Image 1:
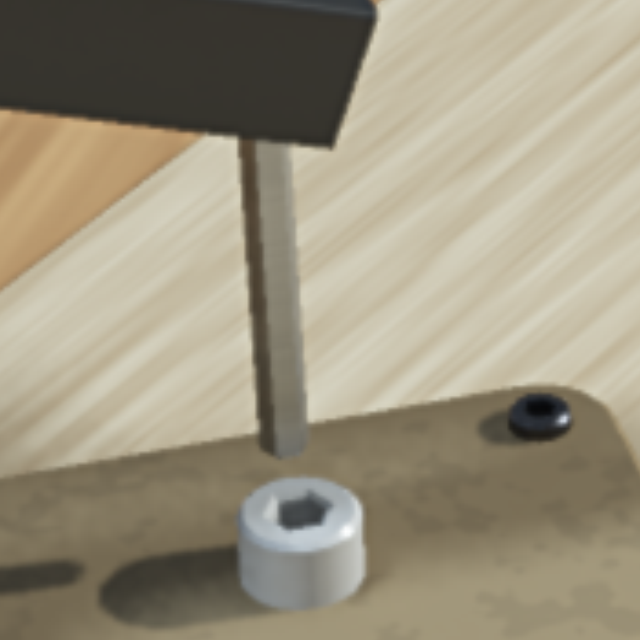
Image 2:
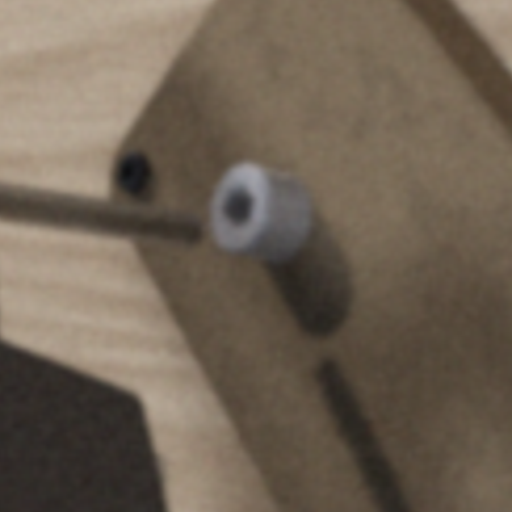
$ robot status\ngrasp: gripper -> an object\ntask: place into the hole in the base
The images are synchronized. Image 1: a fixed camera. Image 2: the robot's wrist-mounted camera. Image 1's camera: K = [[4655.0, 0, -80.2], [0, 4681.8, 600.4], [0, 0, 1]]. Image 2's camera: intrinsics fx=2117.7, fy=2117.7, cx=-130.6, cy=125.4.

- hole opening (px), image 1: (298, 510)
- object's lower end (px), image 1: (284, 447)
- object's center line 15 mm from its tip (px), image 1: (271, 251)
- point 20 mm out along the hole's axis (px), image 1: (284, 253)
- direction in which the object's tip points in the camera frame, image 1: [0.10, 0.82, 0.57]
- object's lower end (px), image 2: (195, 231)
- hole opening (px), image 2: (237, 208)
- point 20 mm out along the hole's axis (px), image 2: (58, 172)
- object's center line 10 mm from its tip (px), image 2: (105, 217)
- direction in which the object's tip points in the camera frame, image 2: [0.87, 0.15, 0.47]
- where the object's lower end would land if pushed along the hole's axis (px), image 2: (218, 236)
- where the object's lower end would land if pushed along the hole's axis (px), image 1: (286, 480)

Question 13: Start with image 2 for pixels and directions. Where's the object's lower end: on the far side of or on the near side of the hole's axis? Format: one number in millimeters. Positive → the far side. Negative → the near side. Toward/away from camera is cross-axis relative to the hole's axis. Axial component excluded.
2.0

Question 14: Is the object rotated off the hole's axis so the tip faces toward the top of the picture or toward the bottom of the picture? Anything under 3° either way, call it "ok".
ok

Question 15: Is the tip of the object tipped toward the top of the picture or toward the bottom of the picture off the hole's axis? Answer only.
up

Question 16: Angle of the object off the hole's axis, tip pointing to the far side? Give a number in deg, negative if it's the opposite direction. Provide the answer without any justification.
-1.1

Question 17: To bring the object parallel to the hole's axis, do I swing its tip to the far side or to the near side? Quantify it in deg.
1.1° to the far side

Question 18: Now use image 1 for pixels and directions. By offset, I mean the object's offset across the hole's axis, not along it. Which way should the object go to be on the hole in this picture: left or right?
right

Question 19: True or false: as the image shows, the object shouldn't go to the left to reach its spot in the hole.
True
